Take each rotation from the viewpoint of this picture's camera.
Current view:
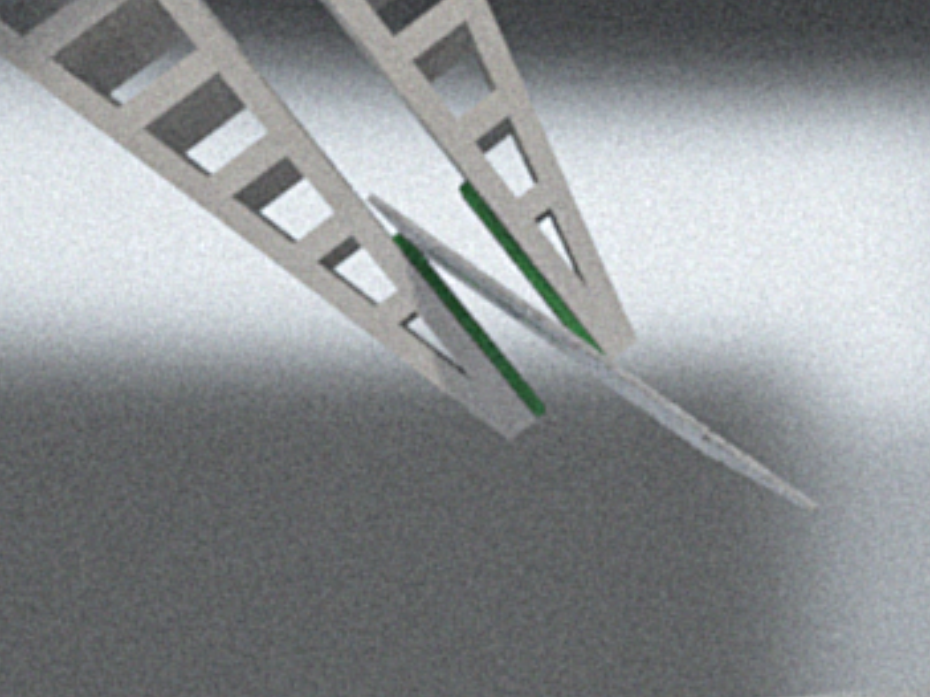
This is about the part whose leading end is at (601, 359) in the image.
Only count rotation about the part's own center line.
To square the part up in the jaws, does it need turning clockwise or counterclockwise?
Clockwise
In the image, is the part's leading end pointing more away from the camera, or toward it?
Toward
